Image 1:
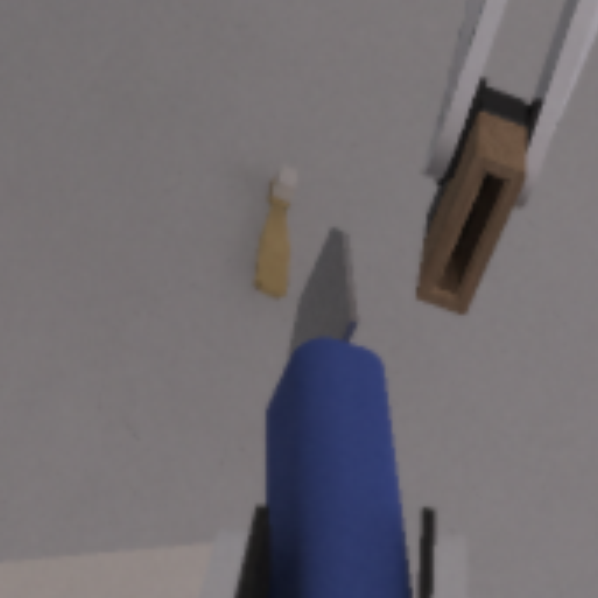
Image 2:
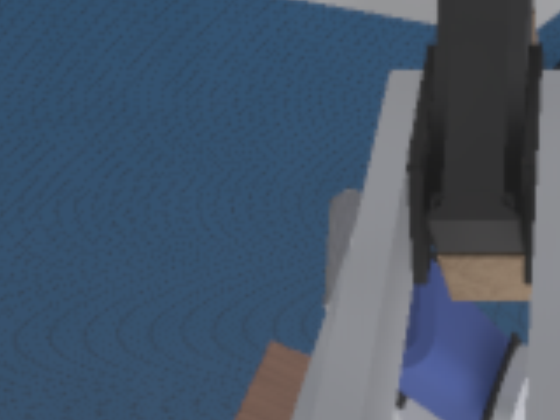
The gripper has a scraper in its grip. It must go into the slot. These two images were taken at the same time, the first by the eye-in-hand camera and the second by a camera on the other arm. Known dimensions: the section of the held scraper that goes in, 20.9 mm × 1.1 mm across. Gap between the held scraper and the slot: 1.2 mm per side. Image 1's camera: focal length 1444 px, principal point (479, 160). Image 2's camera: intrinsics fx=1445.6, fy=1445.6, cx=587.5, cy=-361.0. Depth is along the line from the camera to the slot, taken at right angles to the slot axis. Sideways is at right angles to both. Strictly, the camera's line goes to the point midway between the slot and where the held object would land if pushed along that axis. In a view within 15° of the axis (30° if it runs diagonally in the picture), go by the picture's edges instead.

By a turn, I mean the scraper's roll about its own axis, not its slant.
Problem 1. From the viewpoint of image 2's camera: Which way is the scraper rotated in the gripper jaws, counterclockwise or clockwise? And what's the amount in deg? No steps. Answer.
22° counterclockwise

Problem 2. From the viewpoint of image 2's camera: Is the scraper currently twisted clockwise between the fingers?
no

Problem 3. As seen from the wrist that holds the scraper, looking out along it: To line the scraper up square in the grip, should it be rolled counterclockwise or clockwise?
counterclockwise

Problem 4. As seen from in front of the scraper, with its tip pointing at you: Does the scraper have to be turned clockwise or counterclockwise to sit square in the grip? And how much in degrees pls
22° clockwise
